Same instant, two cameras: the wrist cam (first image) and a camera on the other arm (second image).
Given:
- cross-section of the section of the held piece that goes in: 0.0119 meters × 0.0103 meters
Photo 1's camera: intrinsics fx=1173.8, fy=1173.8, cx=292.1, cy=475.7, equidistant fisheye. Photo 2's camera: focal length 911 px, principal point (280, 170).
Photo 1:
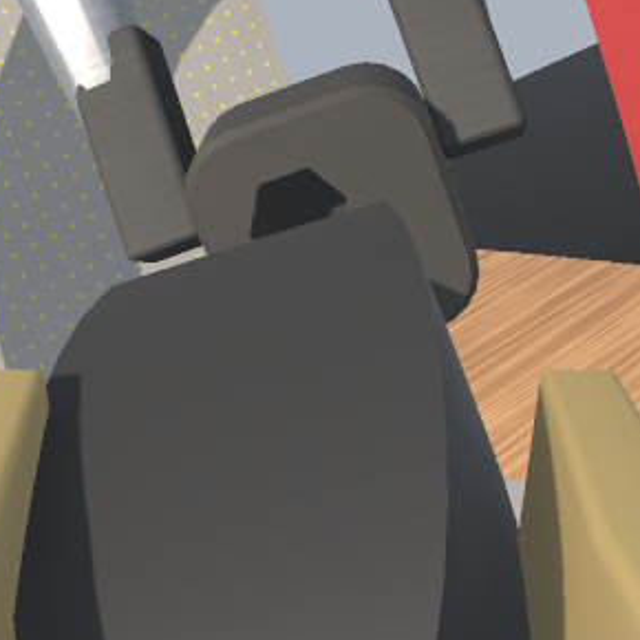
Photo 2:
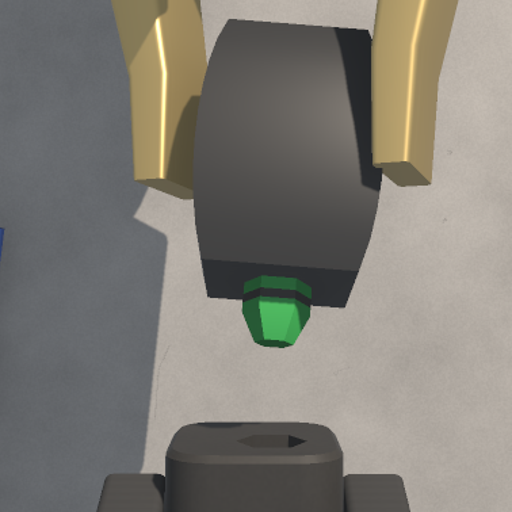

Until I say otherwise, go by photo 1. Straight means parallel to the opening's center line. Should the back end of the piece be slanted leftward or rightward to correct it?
It should be slanted leftward.

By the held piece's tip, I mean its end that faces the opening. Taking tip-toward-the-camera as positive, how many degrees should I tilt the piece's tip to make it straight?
-18 degrees
